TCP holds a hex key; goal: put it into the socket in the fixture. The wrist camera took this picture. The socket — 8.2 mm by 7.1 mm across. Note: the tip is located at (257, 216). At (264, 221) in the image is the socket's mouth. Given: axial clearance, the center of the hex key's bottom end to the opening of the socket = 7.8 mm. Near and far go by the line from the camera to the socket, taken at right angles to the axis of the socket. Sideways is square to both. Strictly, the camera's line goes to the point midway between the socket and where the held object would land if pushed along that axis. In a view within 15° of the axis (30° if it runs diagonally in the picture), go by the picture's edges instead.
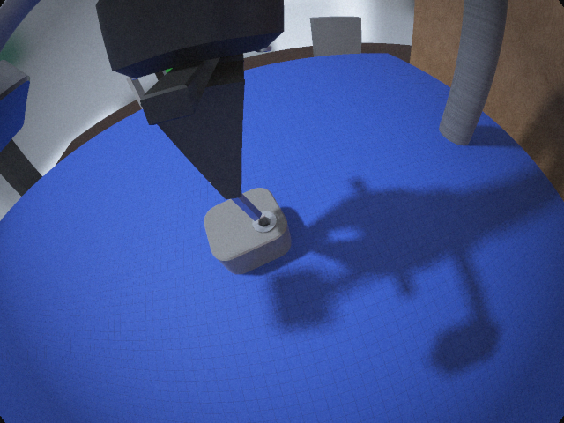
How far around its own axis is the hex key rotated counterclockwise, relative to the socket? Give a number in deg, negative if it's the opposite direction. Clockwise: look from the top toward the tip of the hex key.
-15
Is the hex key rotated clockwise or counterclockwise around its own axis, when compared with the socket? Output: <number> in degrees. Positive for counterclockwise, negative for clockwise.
-15
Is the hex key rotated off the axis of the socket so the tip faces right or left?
right
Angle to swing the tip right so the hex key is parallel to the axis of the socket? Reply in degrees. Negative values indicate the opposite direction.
-18
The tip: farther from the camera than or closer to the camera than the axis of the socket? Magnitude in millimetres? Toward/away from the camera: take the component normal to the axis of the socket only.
0 mm
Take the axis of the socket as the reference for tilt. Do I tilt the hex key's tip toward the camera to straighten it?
No.
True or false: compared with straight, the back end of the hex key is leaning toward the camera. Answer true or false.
false
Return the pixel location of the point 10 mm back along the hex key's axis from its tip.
(247, 207)
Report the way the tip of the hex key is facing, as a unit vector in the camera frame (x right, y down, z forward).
[0.49, 0.56, 0.67]
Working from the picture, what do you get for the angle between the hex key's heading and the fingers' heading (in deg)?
29
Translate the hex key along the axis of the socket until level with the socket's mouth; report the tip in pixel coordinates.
(260, 223)
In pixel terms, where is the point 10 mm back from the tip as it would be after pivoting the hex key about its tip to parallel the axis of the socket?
(253, 206)
